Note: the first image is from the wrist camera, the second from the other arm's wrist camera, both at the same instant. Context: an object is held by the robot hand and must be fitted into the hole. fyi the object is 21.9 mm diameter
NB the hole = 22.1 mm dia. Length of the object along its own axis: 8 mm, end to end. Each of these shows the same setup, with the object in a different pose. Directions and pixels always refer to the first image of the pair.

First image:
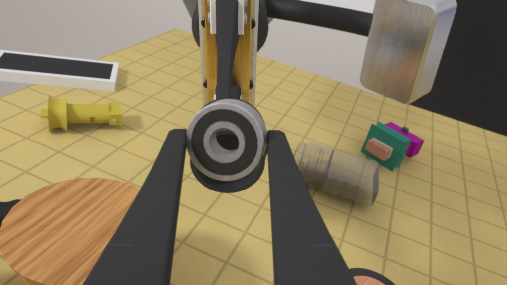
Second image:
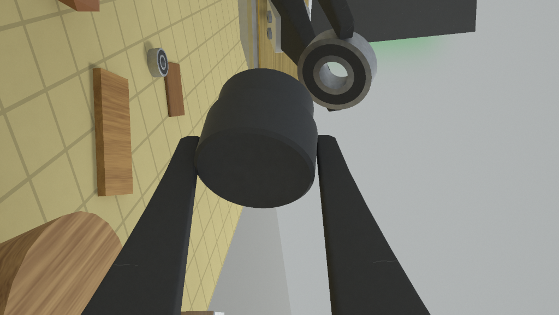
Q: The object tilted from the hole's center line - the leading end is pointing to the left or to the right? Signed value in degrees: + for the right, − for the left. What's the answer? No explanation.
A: 11
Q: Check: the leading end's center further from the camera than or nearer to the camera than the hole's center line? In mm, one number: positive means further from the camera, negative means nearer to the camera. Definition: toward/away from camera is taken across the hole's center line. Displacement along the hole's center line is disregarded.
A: -18
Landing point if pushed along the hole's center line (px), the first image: (231, 116)
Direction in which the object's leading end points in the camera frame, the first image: [0.15, -0.22, 0.96]

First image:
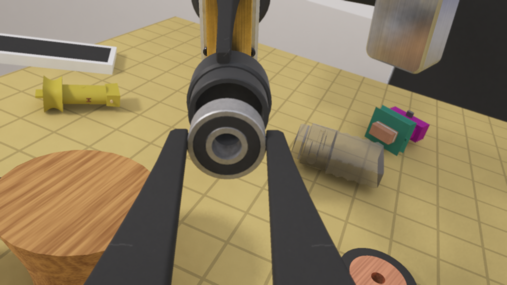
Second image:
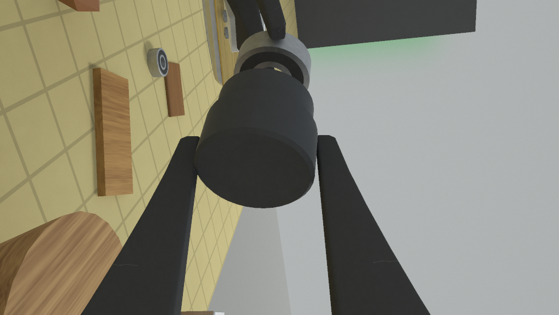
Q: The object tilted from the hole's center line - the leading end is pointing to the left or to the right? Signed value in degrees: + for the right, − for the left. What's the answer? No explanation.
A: 0
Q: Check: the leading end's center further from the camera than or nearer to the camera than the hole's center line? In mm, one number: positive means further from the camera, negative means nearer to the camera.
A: 0
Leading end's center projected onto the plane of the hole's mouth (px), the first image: (228, 115)
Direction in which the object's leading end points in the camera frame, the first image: [-0.03, -0.48, 0.88]

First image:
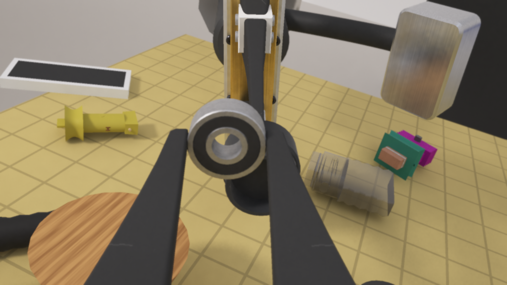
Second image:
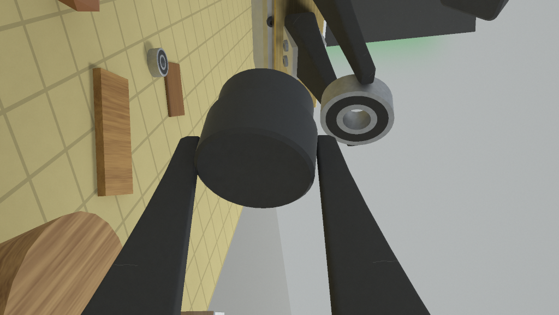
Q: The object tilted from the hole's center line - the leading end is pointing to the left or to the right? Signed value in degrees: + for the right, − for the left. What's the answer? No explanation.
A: 0
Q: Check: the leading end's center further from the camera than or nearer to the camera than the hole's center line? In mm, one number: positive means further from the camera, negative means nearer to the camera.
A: -26
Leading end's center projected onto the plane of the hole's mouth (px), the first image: (228, 118)
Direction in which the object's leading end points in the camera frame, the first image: [-0.03, -0.48, 0.88]

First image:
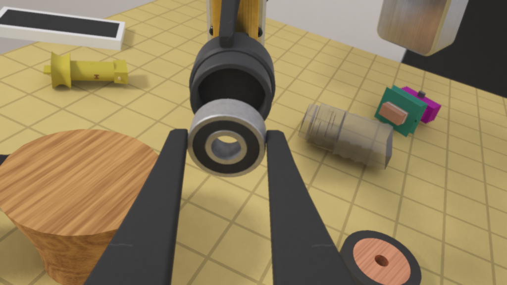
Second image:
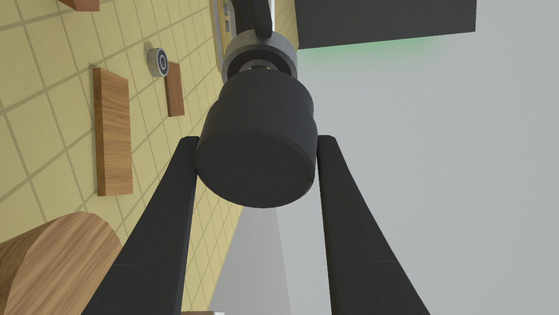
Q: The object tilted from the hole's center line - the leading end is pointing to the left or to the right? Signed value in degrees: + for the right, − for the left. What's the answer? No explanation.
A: 2
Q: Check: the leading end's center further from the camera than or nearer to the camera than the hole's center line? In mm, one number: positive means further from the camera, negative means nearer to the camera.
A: 3
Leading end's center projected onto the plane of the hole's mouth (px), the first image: (230, 111)
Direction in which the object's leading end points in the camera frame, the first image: [0.04, -0.59, 0.80]

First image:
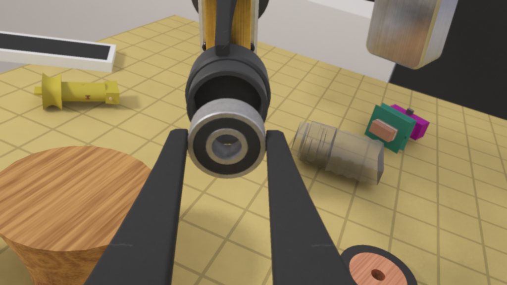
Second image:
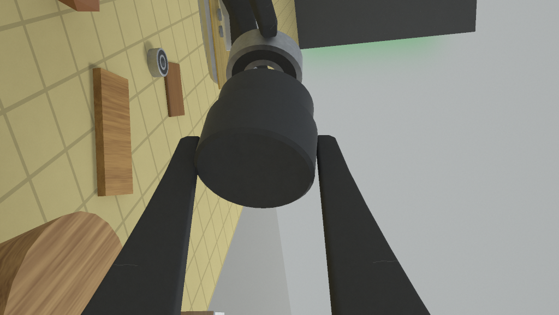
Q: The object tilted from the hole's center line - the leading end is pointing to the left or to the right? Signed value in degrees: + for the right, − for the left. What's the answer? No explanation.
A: 0
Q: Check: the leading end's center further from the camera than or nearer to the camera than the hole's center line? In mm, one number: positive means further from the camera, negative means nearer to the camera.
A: 2
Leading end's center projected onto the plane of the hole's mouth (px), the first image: (228, 115)
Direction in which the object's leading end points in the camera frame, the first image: [-0.03, -0.53, 0.85]

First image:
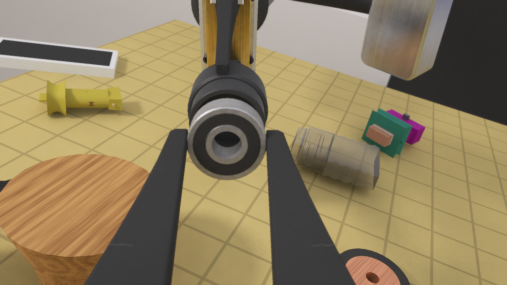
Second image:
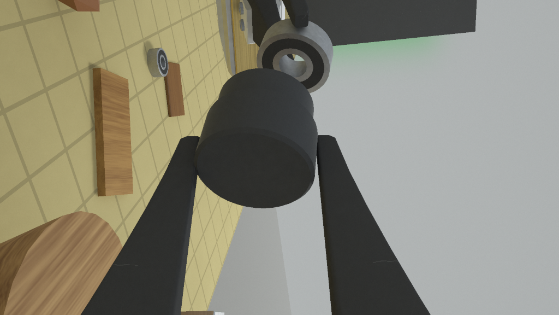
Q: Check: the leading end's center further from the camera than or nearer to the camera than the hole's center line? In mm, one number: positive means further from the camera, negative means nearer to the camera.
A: -6
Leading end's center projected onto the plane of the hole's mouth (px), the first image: (228, 109)
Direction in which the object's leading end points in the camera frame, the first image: [-0.03, -0.39, 0.92]
